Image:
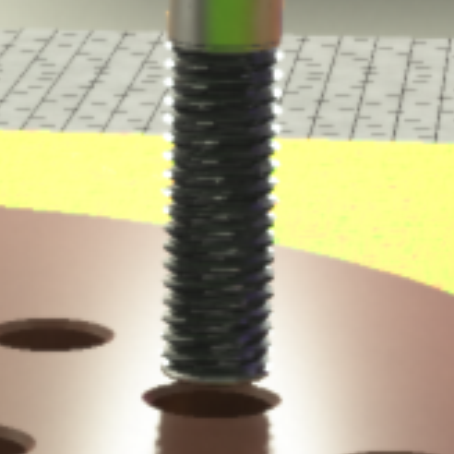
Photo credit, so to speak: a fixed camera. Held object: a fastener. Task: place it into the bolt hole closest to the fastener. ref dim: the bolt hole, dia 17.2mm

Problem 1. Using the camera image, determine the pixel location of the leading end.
(215, 373)
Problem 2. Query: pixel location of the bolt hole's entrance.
(211, 398)
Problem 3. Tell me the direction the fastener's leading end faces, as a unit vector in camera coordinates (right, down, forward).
[0.01, 0.96, 0.28]
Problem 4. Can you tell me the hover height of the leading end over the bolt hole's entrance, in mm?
4 mm
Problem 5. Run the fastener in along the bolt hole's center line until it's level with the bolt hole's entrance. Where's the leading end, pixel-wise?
(214, 399)
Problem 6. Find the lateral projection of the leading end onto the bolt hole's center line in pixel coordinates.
(212, 372)
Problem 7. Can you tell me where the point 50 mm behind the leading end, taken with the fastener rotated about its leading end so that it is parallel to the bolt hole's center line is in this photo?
(223, 19)
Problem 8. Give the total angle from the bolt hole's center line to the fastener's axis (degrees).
0.2 degrees
